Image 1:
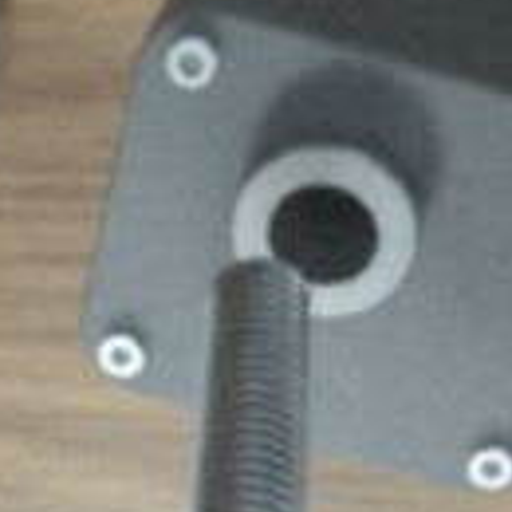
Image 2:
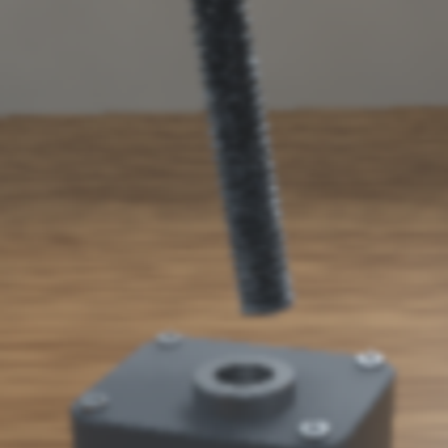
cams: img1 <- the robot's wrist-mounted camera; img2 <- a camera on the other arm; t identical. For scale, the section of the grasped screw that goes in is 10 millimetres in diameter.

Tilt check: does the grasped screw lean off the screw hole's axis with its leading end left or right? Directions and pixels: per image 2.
right
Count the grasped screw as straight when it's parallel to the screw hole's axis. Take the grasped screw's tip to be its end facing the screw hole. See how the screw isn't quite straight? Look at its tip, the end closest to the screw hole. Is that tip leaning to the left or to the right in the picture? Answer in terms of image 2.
Right
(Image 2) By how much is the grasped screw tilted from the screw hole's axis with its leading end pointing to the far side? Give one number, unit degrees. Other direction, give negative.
-1.2
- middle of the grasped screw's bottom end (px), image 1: [258, 299]
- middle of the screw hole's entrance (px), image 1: [322, 235]
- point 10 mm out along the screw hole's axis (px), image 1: [305, 288]
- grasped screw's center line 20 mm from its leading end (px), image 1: [252, 419]
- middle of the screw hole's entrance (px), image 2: [243, 374]
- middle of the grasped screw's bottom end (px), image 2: [267, 308]
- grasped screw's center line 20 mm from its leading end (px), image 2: [248, 191]
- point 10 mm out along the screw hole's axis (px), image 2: [243, 319]
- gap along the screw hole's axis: 11.8 mm
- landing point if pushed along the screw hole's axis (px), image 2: [267, 373]
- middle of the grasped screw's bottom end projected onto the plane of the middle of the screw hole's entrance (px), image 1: [280, 237]
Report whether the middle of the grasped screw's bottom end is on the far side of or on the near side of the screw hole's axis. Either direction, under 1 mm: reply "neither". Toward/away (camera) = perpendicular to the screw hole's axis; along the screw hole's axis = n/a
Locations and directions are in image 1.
far side
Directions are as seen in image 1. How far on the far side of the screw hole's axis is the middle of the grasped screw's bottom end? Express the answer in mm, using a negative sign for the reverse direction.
1.6
